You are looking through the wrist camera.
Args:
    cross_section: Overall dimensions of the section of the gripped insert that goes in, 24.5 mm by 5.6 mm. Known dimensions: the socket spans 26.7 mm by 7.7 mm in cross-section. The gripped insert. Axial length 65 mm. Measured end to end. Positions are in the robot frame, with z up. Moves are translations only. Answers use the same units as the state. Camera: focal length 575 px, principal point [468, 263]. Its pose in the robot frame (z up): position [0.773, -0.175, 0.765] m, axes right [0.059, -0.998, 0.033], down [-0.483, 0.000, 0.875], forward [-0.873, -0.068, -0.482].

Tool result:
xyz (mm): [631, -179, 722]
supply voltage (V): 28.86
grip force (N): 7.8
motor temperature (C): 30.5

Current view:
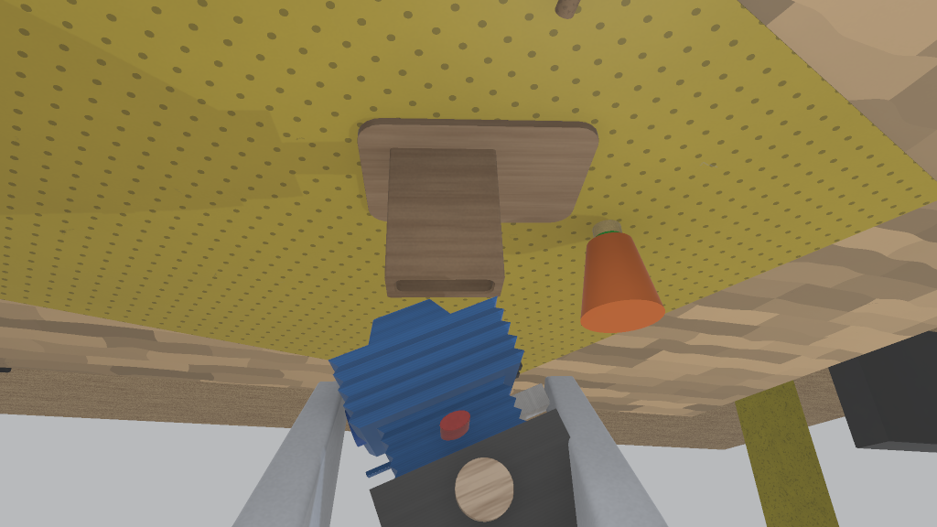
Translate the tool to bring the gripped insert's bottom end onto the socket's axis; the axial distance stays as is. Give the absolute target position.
[630, -190, 722]
